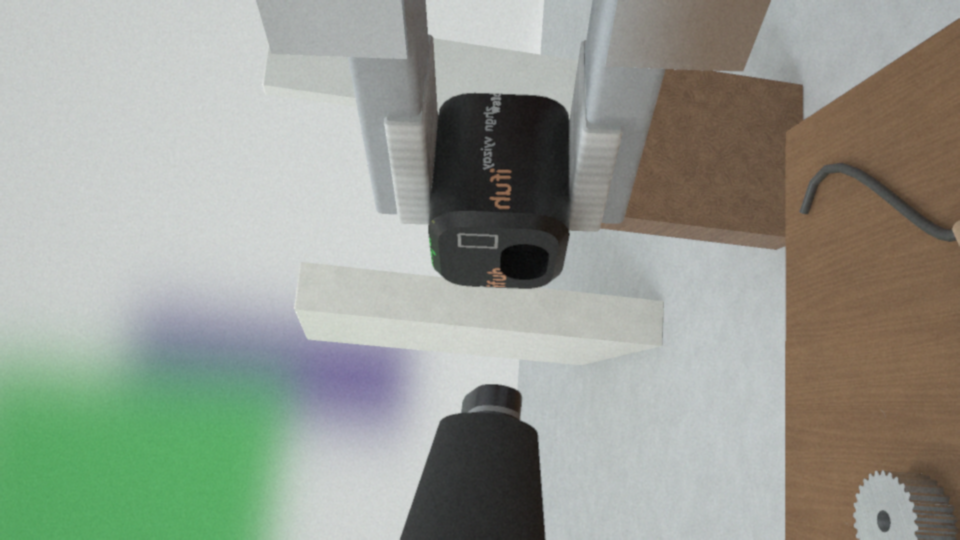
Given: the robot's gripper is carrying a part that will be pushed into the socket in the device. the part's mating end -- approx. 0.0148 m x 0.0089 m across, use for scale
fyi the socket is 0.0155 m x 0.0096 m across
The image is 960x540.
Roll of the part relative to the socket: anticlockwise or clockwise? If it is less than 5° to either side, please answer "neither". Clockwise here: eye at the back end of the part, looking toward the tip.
Clockwise

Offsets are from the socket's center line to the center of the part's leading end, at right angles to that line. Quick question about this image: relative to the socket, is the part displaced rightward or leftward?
It's displaced leftward.

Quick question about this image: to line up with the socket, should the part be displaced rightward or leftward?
It should be displaced rightward.

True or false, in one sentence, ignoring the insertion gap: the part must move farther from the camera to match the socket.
False, it must not move farther from the camera.

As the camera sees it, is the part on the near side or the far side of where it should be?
the far side

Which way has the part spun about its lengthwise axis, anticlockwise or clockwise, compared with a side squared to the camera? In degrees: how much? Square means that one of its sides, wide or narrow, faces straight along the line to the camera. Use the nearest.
21° clockwise

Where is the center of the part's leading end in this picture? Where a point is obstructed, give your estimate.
(492, 396)

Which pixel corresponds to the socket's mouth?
(524, 262)

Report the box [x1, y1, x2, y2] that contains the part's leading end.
[464, 383, 521, 408]

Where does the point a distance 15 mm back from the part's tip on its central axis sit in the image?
(482, 476)

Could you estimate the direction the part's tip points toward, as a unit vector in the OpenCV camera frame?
[0.13, -0.87, 0.48]

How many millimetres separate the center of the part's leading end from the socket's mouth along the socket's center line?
27 mm

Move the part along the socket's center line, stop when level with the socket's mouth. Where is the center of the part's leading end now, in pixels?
(497, 267)
